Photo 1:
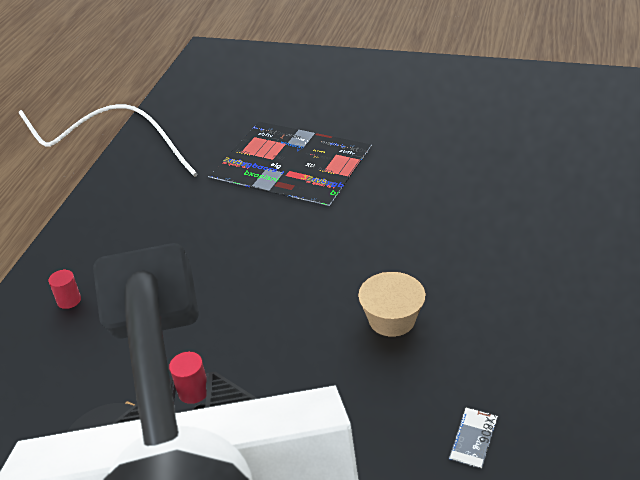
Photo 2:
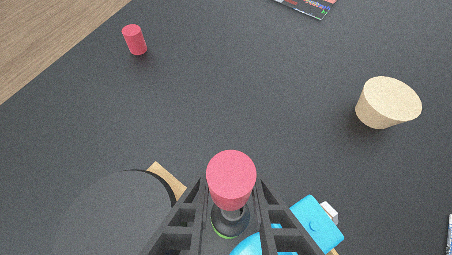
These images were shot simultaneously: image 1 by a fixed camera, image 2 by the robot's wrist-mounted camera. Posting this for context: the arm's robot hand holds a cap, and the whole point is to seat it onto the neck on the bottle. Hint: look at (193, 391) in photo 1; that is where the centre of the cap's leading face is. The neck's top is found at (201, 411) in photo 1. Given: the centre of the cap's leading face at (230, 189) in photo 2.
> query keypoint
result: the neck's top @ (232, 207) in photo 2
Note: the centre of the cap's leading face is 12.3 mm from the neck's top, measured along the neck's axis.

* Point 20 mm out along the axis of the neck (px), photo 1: (195, 389)
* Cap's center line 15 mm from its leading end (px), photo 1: (188, 374)
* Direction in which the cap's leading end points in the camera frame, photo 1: [0.10, 0.76, 0.65]
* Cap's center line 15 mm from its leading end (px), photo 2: (230, 179)
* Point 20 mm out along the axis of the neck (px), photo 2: (235, 198)
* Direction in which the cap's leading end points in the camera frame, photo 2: [0.00, 0.51, 0.86]
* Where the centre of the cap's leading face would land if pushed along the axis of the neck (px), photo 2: (228, 196)
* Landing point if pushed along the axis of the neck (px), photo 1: (197, 404)
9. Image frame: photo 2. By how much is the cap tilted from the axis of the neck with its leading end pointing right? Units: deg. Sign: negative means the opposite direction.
2
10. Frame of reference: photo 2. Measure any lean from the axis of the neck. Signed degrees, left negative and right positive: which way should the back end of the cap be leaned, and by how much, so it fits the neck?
+2°
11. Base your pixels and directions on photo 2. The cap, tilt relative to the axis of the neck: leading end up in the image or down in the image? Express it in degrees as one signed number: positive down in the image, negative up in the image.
1
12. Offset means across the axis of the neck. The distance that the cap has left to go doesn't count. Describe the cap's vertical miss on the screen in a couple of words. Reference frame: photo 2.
Too far up
